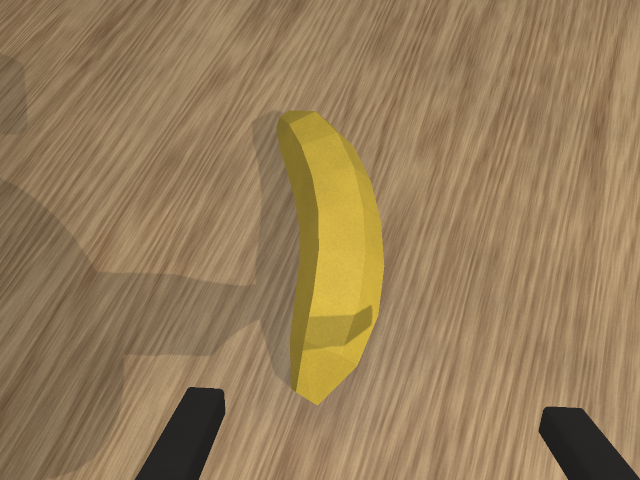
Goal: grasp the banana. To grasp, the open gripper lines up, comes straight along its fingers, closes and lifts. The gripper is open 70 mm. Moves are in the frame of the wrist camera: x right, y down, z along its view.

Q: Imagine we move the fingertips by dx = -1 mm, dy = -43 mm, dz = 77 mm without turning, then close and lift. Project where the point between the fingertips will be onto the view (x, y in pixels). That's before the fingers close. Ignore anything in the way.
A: (349, 227)

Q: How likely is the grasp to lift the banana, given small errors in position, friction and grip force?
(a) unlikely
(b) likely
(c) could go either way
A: b

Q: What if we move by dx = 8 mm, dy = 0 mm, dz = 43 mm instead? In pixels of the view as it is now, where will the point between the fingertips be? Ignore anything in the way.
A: (384, 353)

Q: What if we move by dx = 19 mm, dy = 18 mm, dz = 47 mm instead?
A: (412, 403)
